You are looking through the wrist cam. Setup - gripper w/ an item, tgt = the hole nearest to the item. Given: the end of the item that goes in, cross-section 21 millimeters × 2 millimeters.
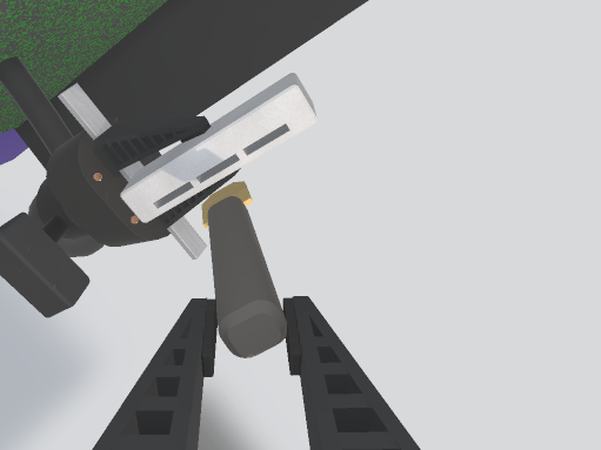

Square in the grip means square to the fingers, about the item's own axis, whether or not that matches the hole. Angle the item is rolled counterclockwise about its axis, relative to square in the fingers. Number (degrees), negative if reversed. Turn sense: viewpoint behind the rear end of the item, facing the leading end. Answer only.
+27.3
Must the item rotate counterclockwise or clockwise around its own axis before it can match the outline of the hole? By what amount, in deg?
counterclockwise, 4.6°
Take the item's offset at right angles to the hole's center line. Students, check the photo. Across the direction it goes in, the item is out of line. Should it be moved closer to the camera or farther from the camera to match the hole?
Closer
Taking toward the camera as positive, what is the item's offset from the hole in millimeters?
-3 mm
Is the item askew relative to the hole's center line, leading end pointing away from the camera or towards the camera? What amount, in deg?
away, 10.8°
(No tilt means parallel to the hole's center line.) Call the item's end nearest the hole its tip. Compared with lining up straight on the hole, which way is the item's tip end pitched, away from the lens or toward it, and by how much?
Away from the lens, 10.8°
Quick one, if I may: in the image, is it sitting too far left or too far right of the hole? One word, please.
right
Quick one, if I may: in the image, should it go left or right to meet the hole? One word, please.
left
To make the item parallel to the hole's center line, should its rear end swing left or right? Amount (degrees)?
left, 7.6°
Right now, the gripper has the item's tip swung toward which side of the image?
Left
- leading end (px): [222, 189]
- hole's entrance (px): [217, 168]
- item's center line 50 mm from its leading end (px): [232, 233]
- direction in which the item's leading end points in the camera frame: [-0.09, -0.34, 0.94]
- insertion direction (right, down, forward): [0.08, -0.47, 0.88]
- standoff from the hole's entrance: 12 mm
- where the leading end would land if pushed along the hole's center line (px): [225, 177]
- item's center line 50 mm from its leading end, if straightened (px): [206, 252]
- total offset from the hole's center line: 6 mm
